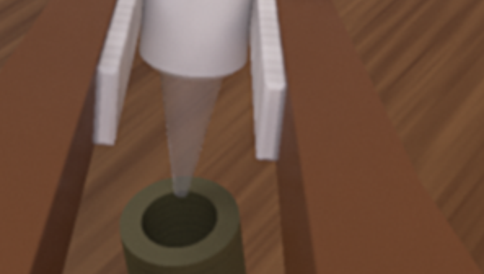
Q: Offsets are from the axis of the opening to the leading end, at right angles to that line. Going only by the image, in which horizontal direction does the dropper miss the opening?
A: Rightward

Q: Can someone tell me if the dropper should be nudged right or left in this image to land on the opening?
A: It should be nudged left.

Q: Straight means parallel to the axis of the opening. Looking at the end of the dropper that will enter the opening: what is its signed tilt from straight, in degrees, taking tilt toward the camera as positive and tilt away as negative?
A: 9°

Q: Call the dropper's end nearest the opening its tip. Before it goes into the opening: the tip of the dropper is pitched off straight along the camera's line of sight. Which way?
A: Toward the lens

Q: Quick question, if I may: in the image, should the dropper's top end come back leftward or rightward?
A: It should come back 12° leftward.

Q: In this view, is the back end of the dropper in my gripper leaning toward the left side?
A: No

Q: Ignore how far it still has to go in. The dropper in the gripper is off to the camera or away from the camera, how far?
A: Away from the camera, 4.1 mm.

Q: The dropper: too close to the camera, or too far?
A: Too far

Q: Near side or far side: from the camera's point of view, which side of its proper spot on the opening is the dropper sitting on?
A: Far side
